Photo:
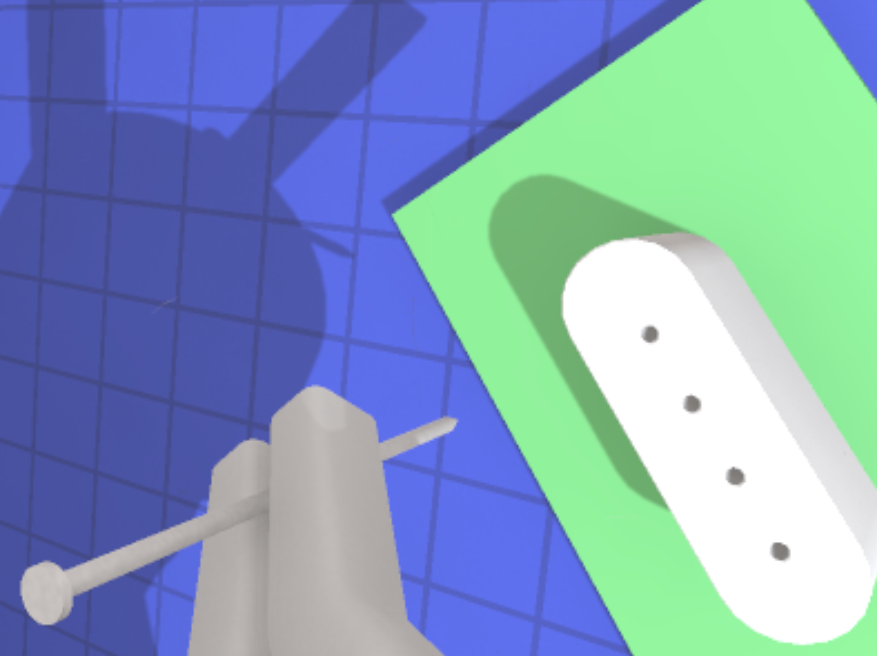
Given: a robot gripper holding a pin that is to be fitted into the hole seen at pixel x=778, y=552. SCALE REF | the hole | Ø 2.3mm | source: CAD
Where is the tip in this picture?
(456, 420)
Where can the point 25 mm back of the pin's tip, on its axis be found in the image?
(366, 458)
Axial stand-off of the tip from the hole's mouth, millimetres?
18.9 mm
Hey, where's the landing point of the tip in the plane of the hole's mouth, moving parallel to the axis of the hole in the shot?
(510, 397)
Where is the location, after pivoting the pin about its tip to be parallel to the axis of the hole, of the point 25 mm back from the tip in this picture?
(364, 459)
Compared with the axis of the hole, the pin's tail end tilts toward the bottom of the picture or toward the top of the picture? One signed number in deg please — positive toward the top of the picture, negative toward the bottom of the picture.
+0.5
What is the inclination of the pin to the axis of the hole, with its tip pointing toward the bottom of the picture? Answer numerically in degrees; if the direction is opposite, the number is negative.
+0.5
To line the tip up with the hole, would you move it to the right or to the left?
right
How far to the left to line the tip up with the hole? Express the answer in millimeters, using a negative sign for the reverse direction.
-36.7
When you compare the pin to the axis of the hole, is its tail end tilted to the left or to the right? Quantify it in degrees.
right, 0.6°
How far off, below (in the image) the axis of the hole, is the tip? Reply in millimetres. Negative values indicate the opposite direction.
-16.0
